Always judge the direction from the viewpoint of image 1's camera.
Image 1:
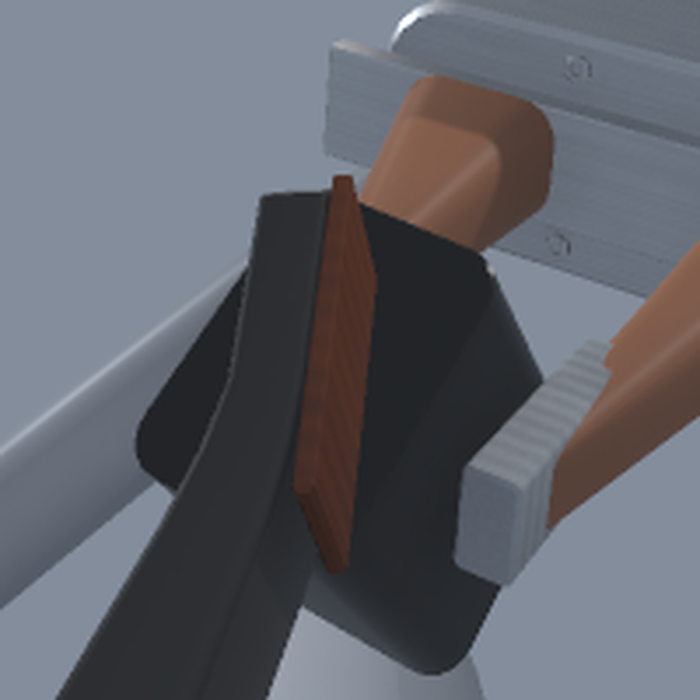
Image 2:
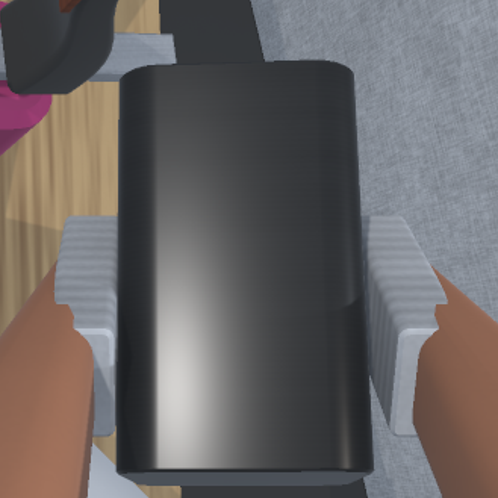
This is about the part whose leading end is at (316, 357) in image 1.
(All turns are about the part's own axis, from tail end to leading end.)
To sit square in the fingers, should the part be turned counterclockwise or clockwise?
counterclockwise

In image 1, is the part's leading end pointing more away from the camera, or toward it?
toward
